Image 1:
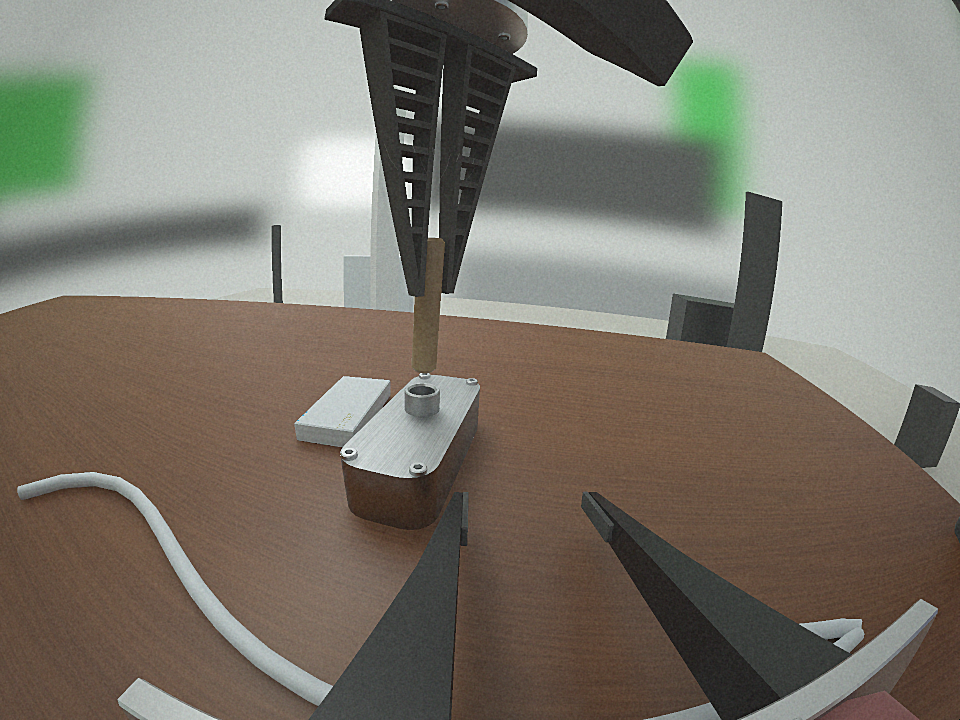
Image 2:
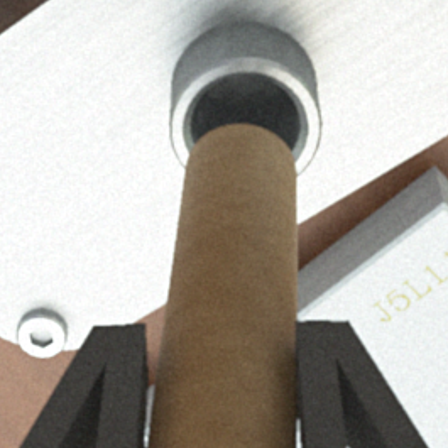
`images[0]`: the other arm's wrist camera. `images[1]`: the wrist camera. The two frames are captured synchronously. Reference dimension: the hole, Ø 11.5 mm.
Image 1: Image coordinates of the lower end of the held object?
(423, 370)

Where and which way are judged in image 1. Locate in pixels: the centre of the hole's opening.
(422, 389)

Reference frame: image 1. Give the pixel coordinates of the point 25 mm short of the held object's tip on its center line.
(426, 313)

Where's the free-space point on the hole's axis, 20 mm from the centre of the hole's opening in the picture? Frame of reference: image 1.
(422, 346)

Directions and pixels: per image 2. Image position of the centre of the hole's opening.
(245, 130)

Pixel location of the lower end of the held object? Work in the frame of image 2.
(241, 167)

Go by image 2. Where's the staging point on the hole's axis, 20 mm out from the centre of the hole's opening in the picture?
(249, 228)

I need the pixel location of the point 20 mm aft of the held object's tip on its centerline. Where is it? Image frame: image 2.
(233, 277)

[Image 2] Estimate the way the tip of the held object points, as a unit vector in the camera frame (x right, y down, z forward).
[0.06, -0.57, 0.82]

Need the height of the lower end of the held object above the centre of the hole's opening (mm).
9.0 mm

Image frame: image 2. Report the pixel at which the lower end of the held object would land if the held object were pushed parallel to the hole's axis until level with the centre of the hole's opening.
(239, 126)

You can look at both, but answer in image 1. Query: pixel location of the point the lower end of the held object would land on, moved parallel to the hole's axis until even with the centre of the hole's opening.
(423, 389)

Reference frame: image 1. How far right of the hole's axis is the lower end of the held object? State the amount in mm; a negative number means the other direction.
0.7

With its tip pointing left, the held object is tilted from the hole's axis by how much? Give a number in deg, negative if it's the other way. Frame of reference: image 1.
2

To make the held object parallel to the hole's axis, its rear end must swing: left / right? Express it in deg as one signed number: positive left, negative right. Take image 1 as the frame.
2

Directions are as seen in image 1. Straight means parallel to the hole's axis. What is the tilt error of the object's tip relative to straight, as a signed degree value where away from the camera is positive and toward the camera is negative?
-2°

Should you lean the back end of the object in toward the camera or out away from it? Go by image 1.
toward

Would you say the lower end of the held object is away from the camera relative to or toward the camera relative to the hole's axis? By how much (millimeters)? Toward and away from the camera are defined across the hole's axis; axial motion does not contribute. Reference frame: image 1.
0.0 mm

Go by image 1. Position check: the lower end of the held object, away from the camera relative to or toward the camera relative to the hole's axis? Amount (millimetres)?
0.0 mm
